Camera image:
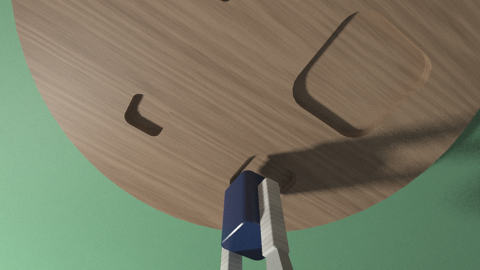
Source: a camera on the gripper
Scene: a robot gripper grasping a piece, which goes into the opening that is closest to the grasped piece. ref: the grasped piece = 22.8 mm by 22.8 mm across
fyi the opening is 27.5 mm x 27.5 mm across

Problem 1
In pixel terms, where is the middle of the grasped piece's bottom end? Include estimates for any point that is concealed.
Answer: (251, 189)
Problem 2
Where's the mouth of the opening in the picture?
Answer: (262, 181)
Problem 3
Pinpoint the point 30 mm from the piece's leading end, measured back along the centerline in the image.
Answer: (253, 240)
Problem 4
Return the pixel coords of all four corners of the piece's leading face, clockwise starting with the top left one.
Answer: (246, 168), (280, 185), (256, 208), (223, 193)
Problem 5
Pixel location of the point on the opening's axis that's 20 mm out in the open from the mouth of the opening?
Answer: (263, 208)
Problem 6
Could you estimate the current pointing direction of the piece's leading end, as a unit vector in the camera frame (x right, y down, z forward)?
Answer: [0.01, -0.56, 0.83]
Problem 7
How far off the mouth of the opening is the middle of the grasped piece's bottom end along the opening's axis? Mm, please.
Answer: 7.7 mm
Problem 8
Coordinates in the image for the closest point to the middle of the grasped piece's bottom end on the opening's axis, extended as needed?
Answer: (262, 191)
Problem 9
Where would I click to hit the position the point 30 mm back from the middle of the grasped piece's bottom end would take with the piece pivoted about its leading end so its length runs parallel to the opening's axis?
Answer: (249, 238)
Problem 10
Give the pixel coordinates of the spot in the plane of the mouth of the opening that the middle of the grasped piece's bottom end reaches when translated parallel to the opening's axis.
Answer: (251, 180)
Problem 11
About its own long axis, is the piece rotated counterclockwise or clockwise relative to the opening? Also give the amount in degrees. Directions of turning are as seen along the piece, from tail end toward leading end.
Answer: 0°
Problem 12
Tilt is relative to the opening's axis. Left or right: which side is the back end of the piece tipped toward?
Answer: Right
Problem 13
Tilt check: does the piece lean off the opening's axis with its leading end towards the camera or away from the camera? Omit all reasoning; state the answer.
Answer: Towards
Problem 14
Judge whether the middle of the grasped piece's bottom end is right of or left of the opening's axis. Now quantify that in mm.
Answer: Left, 6.1 mm
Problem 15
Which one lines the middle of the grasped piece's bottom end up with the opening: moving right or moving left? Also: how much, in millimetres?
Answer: Right, 6.1 mm
